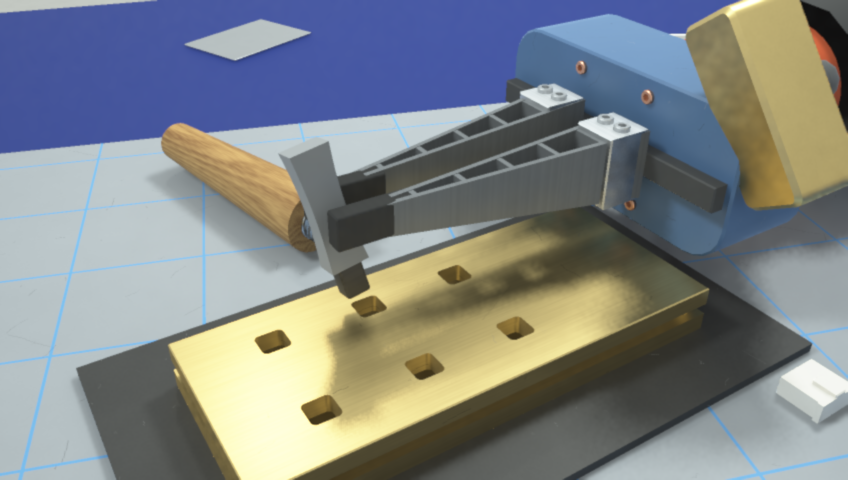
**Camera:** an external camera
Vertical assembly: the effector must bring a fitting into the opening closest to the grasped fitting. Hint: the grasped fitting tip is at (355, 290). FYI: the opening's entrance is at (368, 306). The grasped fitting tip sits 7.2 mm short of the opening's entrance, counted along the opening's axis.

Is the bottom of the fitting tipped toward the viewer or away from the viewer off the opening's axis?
Toward
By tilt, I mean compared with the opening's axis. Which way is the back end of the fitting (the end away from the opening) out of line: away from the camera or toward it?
Away from the camera
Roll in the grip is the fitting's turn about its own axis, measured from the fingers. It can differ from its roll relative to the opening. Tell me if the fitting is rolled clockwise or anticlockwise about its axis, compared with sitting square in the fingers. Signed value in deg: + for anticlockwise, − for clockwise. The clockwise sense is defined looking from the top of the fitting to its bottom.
1
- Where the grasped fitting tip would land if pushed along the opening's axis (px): (356, 308)
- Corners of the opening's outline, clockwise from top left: (349, 303), (374, 294), (388, 308), (362, 318)
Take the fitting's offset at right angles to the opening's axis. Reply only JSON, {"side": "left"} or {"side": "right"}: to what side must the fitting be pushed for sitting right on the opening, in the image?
{"side": "right"}
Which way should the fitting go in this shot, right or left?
It should go right.
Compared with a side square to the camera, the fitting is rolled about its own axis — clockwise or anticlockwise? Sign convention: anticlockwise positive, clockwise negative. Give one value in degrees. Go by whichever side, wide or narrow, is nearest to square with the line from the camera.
17
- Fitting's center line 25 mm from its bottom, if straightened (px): (350, 224)
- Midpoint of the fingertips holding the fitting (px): (319, 218)
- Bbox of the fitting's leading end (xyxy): [339, 281, 371, 299]
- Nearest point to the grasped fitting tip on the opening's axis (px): (367, 288)
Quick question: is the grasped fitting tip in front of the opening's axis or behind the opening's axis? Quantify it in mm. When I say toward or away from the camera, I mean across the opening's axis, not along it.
In front, 0.6 mm
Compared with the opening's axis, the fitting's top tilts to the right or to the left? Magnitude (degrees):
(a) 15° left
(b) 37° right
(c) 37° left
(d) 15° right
a
